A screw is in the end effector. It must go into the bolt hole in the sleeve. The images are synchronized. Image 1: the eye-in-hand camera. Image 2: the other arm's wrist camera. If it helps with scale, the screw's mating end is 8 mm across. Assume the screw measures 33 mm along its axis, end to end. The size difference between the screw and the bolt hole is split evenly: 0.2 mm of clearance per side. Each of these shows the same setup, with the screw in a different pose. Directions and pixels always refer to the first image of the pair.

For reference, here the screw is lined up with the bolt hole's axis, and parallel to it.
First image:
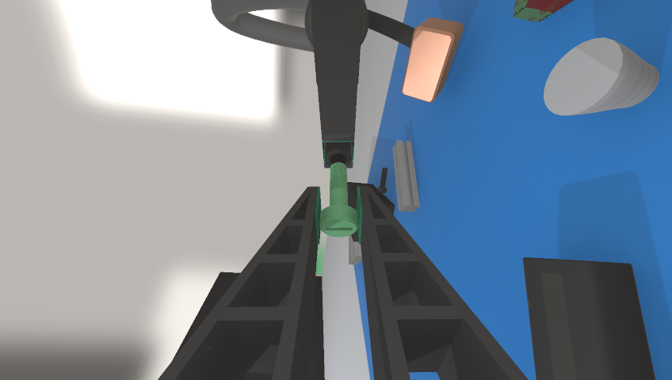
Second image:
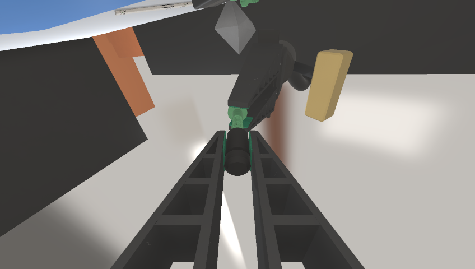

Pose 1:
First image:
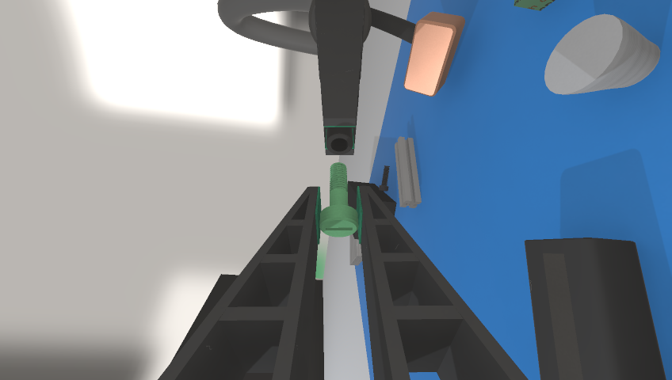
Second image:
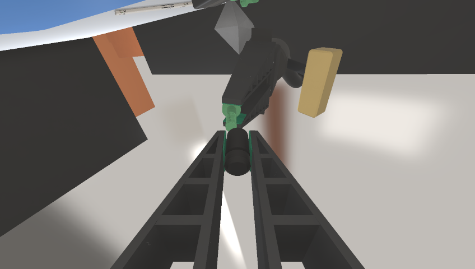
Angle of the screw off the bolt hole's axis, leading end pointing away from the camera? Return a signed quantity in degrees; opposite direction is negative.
-1

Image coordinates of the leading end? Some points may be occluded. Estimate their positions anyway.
(338, 167)

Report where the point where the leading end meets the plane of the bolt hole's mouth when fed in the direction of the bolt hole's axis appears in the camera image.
(338, 151)

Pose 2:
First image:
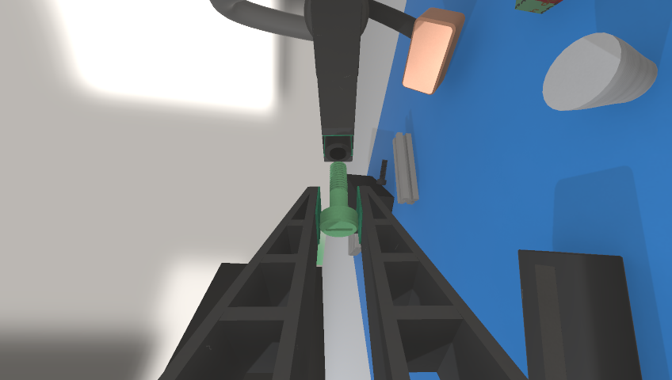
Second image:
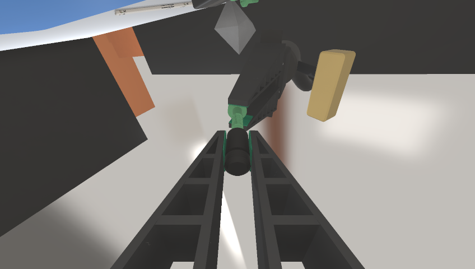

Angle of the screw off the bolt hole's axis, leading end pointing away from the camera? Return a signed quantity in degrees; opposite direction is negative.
0

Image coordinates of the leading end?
(338, 166)

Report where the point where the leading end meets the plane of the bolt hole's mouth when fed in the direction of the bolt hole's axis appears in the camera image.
(338, 153)
